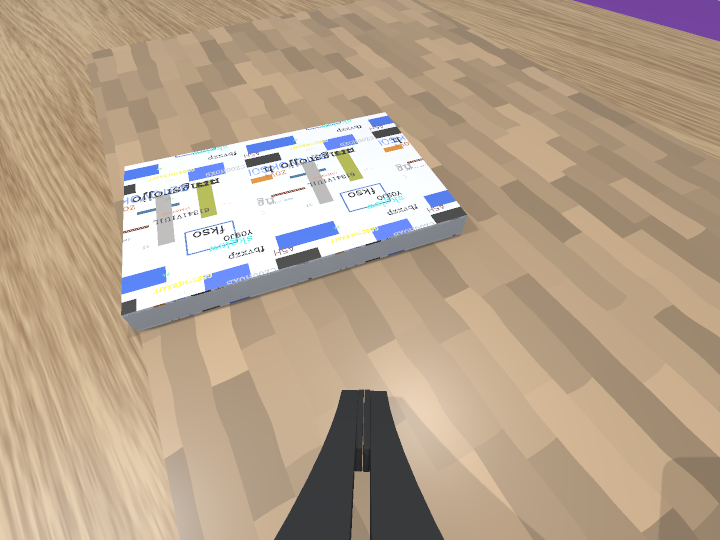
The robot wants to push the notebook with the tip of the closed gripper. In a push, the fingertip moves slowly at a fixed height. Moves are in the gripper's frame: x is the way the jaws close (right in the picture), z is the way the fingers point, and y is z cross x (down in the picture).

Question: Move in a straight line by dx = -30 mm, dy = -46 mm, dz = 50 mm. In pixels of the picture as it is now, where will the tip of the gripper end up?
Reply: (299, 239)

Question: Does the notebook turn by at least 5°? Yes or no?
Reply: No

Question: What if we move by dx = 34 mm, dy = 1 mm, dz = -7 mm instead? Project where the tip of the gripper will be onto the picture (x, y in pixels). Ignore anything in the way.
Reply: (479, 417)

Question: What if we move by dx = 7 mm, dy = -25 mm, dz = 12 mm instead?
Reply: (387, 313)
